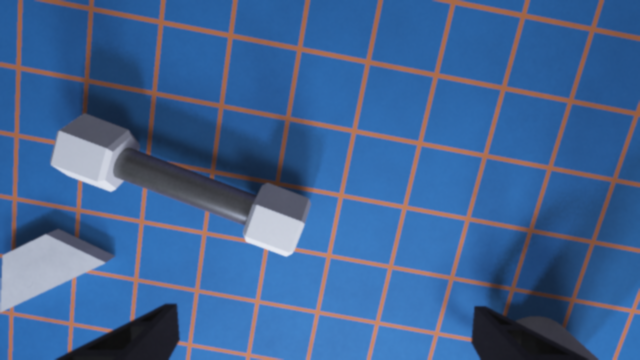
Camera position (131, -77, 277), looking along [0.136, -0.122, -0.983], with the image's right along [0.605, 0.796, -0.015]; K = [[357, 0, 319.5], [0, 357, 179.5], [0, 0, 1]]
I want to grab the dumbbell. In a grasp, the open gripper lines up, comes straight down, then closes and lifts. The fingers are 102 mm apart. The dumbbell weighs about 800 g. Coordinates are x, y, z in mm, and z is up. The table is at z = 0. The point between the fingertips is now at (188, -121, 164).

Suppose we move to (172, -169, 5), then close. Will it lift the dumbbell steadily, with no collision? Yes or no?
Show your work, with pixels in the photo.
Open fingertips: (200, 226) and (328, 226)
Their height above the table: 5 mm
Way in: clear.
The fingers overlap it by 37 mm from their tips.
Width at the pads: 45 mm
Once gripped, the pads press on it about 10° from head-on.
Weight: about 800 g
Center of mass: (188, 187), 71 mm horizontally from the middle of where it's gripped
That's more twist than the pads can resist.
Answer: No

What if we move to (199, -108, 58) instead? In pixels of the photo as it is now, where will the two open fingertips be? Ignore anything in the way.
(271, 228) and (431, 229)
